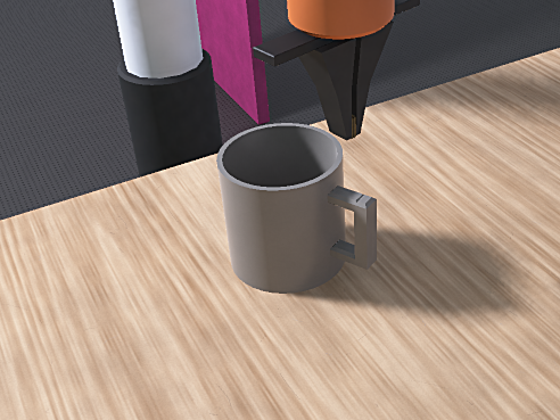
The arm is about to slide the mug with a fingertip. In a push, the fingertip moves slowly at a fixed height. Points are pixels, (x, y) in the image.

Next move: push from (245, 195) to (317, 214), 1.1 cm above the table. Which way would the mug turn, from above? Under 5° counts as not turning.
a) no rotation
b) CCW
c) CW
c
